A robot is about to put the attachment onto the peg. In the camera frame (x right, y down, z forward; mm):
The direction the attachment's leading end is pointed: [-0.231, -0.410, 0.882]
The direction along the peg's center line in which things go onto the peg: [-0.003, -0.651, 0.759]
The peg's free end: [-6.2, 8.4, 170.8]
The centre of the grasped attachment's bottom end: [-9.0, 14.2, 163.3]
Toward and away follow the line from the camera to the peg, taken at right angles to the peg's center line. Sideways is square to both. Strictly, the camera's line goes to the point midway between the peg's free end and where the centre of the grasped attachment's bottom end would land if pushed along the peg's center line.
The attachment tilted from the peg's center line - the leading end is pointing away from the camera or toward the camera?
away
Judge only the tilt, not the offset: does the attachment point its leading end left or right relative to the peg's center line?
left
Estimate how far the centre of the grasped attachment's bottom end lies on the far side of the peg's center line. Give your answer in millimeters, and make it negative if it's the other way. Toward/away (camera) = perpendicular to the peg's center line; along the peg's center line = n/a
-0.4
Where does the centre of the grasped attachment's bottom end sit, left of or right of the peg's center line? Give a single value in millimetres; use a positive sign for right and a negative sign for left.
-2.9
